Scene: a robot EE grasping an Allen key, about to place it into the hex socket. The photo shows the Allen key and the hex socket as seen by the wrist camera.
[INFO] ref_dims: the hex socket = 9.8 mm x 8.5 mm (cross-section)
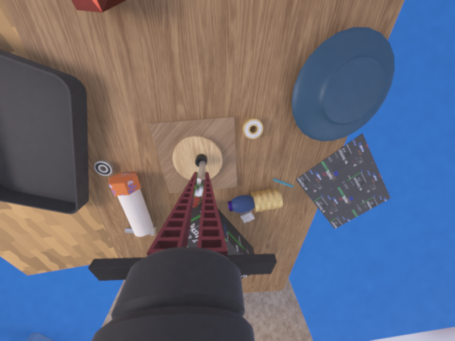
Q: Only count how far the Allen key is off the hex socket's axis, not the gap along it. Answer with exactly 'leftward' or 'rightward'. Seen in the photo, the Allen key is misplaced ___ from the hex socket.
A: rightward
